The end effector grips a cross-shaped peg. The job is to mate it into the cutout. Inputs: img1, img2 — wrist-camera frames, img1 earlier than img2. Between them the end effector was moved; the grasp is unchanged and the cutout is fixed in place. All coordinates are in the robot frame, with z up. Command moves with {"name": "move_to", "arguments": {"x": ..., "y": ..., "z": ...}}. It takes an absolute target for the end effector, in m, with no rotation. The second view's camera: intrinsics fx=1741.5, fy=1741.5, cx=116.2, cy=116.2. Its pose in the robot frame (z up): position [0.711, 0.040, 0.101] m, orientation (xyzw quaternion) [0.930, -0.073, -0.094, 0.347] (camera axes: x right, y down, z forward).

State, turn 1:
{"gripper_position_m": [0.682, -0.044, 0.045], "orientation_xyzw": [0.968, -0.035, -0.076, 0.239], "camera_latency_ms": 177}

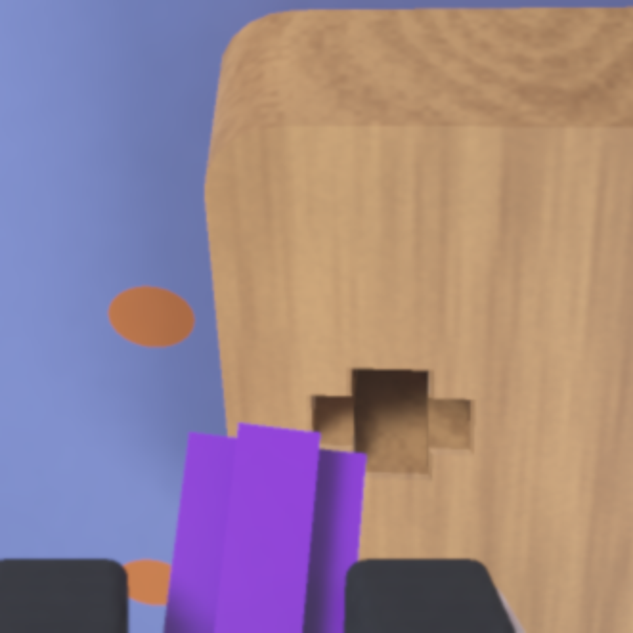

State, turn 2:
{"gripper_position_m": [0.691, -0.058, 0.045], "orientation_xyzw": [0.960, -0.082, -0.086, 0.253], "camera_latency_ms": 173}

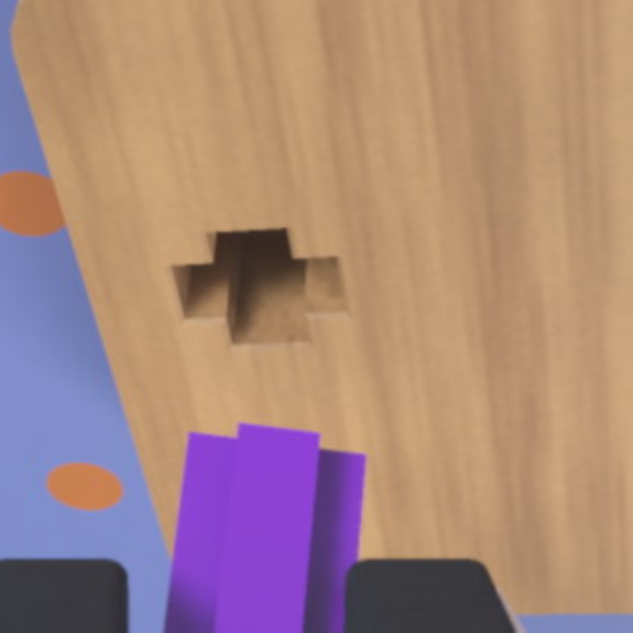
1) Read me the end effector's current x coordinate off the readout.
0.691

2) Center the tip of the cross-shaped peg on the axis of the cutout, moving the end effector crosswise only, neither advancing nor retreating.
{"name": "move_to", "arguments": {"x": 0.689, "y": -0.060, "z": 0.045}}

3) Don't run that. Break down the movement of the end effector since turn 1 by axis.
[0.009, -0.014, 0.000]

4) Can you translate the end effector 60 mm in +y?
{"name": "move_to", "arguments": {"x": 0.691, "y": 0.002, "z": 0.045}}
